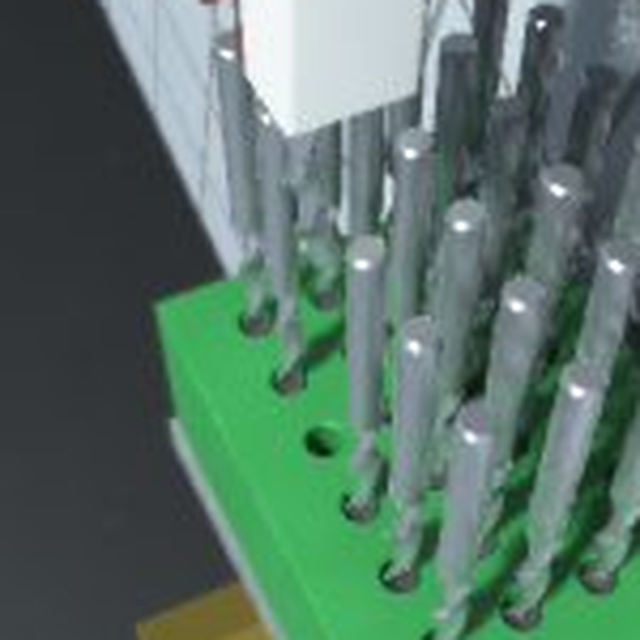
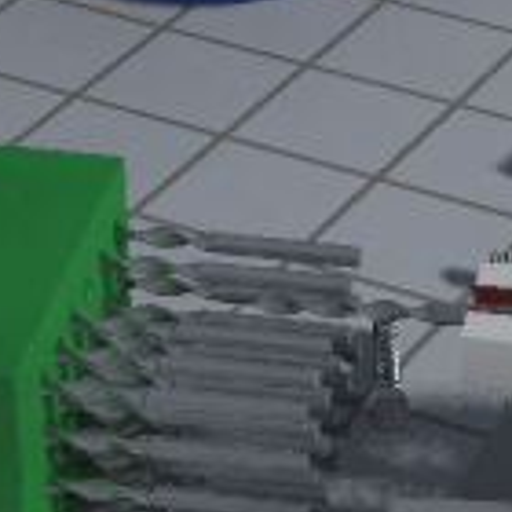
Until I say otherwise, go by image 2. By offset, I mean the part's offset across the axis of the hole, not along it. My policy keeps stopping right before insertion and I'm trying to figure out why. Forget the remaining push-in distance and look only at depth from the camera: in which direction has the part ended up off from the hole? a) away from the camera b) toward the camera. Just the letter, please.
a
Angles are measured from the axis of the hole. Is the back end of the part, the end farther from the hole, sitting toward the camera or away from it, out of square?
Toward the camera
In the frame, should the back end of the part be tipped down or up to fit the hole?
down
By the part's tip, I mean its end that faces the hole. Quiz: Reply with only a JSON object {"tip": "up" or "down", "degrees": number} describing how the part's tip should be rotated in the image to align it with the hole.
{"tip": "up", "degrees": 2.5}
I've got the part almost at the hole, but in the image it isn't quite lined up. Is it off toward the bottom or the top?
top
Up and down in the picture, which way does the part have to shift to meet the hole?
Down
